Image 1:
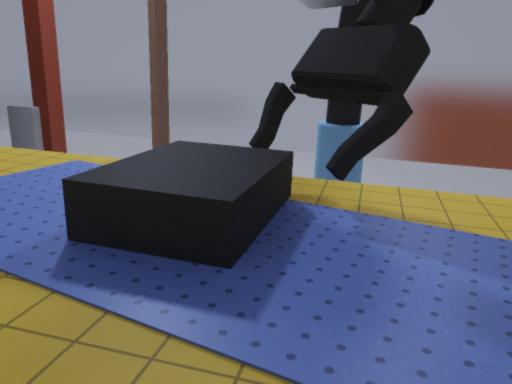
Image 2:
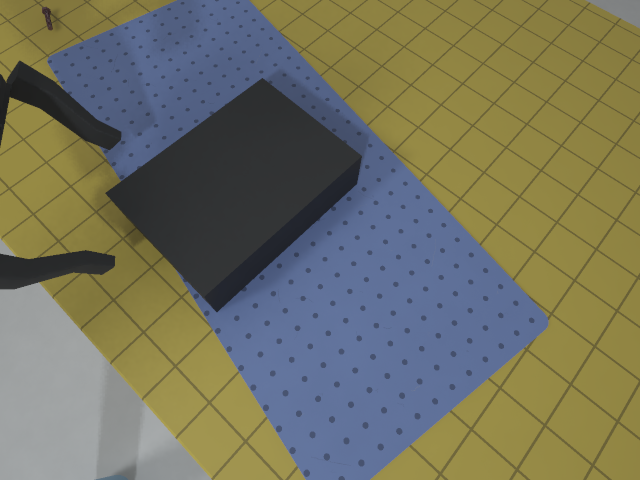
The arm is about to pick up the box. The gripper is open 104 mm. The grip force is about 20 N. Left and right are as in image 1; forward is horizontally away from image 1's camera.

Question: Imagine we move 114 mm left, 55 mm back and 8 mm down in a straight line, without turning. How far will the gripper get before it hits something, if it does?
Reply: About 37 mm
